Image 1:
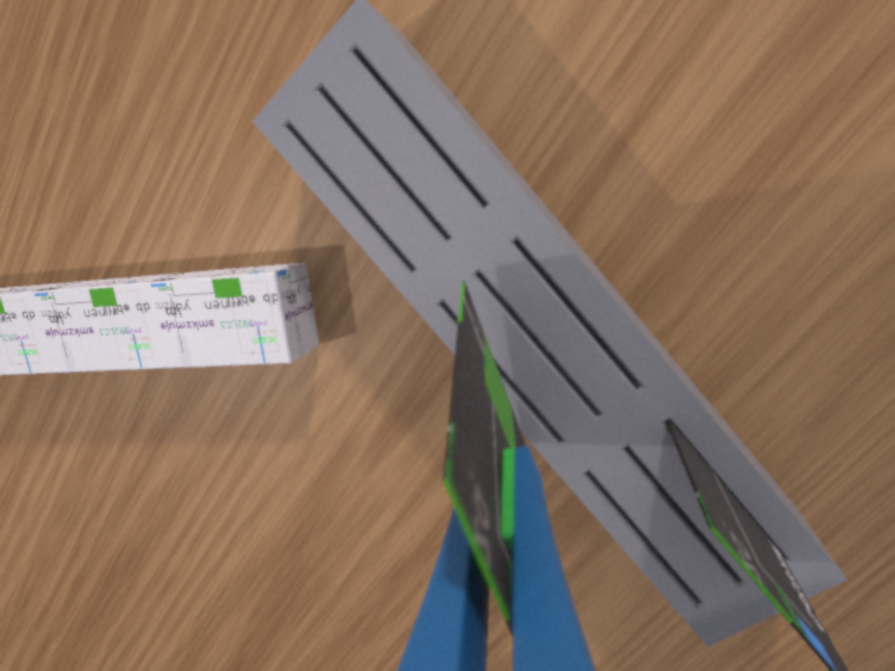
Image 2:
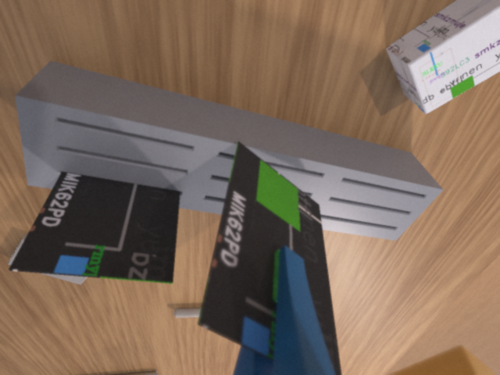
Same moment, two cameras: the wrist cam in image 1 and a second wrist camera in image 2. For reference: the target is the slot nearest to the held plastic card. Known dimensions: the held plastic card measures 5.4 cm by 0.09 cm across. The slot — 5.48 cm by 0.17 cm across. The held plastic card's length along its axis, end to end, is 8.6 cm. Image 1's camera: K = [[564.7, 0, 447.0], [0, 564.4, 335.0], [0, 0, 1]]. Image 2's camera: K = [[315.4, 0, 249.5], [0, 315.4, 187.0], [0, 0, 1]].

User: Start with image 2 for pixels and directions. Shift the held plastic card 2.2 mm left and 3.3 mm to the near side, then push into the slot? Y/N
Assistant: No. Swing the held plastic card's back end 10 degrees right and 5 degrees to the far side, pivoting on its tip. Roll it 22 degrees counterclockwise, as seen from its back end. Then make that move, and guide it straight in.
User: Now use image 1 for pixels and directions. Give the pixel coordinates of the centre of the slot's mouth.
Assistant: (501, 374)
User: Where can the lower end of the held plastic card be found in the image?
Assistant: (495, 366)
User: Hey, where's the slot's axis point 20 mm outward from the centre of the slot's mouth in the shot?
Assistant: (493, 398)
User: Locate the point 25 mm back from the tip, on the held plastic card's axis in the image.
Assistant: (497, 411)
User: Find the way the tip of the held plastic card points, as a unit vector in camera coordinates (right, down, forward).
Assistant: [0.05, -0.39, 0.92]
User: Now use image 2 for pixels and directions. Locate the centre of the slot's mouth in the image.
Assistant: (273, 165)
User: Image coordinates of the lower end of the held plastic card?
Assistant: (281, 175)
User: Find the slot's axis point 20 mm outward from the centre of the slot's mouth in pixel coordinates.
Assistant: (280, 192)
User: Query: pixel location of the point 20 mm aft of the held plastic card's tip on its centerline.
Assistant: (280, 202)
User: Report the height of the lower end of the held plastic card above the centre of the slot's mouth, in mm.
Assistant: 4.8
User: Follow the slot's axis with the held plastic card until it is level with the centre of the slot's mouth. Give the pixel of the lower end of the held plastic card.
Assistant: (279, 169)
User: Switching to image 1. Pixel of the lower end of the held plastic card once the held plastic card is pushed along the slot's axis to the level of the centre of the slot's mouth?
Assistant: (497, 361)
